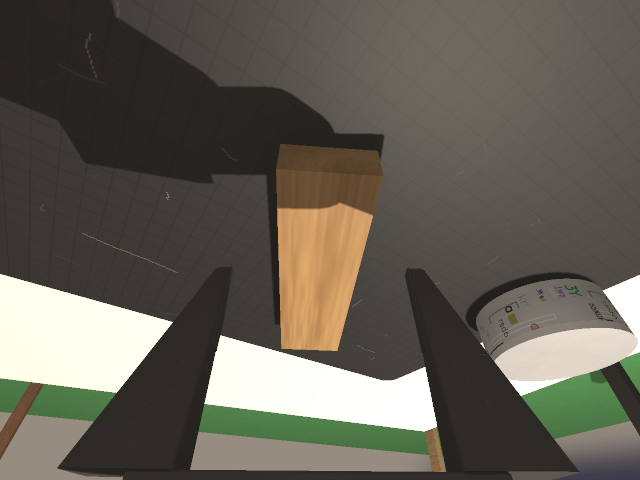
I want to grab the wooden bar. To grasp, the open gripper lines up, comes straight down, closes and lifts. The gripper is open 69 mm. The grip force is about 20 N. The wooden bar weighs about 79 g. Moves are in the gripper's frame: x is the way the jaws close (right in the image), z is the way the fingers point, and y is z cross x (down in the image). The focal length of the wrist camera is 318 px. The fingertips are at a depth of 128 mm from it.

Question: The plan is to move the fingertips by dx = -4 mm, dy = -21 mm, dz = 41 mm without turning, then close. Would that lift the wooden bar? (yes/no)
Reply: yes

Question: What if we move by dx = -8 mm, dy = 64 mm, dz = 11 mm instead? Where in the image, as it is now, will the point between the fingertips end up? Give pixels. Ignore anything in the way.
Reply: [304, 325]

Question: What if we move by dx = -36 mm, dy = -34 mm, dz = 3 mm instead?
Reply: [209, 199]
